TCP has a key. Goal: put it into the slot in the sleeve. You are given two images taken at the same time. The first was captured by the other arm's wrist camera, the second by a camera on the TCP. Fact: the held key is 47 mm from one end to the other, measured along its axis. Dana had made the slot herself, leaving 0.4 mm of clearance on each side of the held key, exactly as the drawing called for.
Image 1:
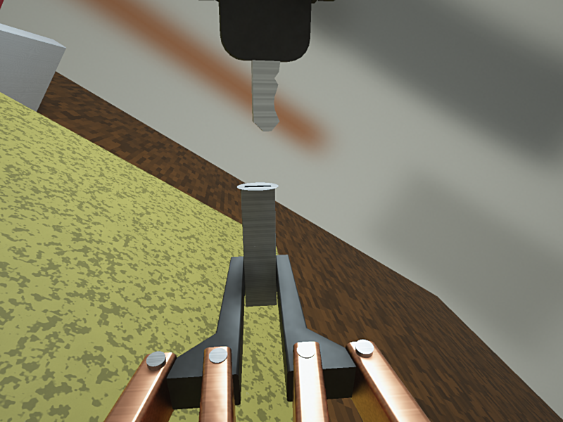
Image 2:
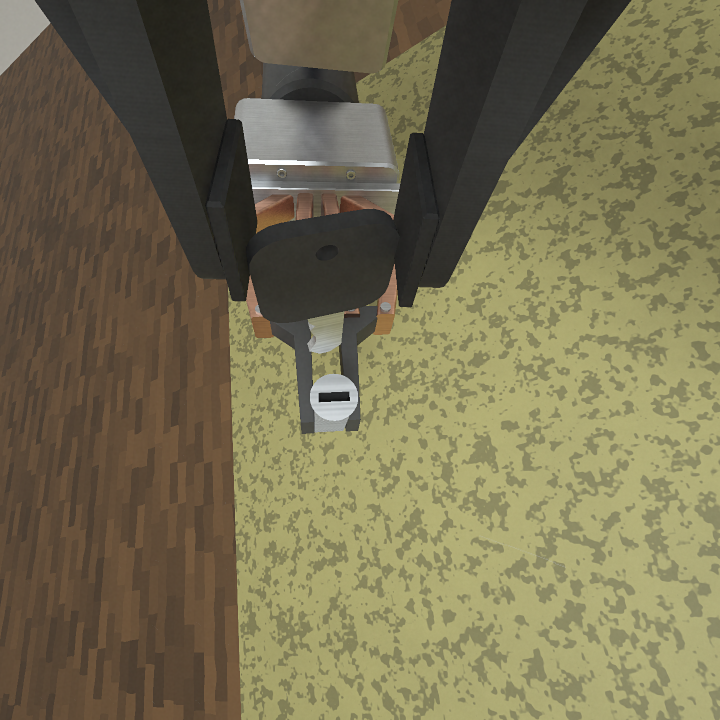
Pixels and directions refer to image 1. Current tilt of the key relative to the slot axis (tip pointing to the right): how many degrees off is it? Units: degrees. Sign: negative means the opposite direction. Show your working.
Tip at (266, 131)
30 mm back along its center line: (266, 26)
If it were straight, that would be at (264, 27)
The difference has a component of 1.6 px to the right
At about 3.4 px/mm, that's 1.6 / 3.4 = 0.5 mm
Its rear end leans asin(0.5 / 30) = 1° that way, so its tip points to the left
Answer: -1

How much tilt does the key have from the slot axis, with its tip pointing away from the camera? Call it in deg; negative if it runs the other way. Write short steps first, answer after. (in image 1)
If it were straight, the key would be seen about 88° from end-on
It's seen about 84° from end-on
Its rear end leans 88 - 84 = 4° nearer to the camera, so its tip points further from the camera
Answer: +4

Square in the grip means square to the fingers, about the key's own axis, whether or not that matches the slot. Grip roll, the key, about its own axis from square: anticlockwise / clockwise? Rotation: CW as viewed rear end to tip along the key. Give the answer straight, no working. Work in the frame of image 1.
anticlockwise

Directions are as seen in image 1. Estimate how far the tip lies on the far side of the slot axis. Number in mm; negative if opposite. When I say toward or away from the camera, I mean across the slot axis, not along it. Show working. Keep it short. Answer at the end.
Image 1: tip at (266, 131), slot at (257, 186)
Image 2: tip at (323, 348), slot at (334, 396)
Let g be the gap along the axis, d the offset away from image 1's camera, and s the offset to the right in image 1
s ≈ 3.4 mm
In image 1 it looks 17.6 mm out along the axis: 0.98 g + 0.19 d = 17.6
In image 2 it looks 11.9 mm out along the axis: 0.25 g - 0.94 d - 0.21 s = 11.9
Solving: g = 19.6 mm, d = -8.2 mm
Answer: -8.2

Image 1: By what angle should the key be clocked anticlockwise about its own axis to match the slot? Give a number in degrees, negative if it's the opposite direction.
-12

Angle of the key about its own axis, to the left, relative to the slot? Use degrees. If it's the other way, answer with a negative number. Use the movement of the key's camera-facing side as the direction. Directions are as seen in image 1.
-12
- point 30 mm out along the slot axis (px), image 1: (255, 97)
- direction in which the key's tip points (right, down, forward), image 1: [-0.01, 0.95, 0.32]
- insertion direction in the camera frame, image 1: [0.01, 0.97, 0.26]
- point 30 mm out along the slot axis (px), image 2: (340, 364)
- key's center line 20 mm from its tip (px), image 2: (324, 310)
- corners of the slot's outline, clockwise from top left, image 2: (318, 392), (349, 391), (350, 400), (318, 402)
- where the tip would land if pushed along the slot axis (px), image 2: (322, 371)
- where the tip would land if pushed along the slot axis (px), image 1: (267, 190)

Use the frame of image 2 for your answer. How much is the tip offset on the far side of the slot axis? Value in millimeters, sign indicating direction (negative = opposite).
+7.6

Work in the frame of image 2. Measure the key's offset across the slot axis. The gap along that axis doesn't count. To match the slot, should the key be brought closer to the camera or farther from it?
Closer
